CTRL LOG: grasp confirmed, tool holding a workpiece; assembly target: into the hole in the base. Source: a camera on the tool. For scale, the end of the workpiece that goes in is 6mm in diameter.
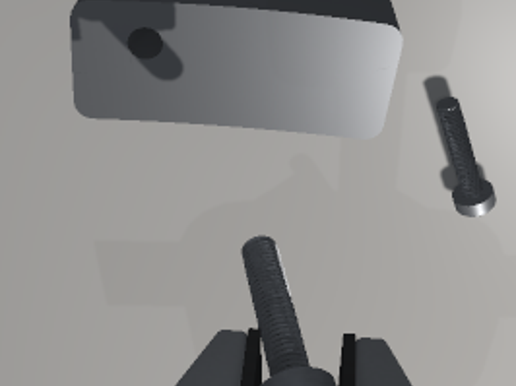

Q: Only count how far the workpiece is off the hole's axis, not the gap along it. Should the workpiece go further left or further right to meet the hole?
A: left
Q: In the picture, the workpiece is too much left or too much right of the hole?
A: Too much right
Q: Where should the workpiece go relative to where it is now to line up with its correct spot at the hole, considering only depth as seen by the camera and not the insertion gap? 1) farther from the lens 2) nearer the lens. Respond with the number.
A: 2
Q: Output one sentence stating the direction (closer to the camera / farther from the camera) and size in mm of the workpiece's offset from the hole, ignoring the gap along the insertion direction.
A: The workpiece is 17.9 mm farther from the camera.
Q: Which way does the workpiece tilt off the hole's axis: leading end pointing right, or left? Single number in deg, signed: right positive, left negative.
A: -11
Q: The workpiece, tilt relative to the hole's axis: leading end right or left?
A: left
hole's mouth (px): [145, 43]
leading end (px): [259, 248]
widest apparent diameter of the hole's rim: 36 px
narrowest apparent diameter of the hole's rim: 31 px
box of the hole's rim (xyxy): [127, 27, 162, 59]
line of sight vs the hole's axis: 27°
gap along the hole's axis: 30.8 mm
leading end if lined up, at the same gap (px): [113, 134]
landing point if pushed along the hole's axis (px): [262, 144]
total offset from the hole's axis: 30.5 mm
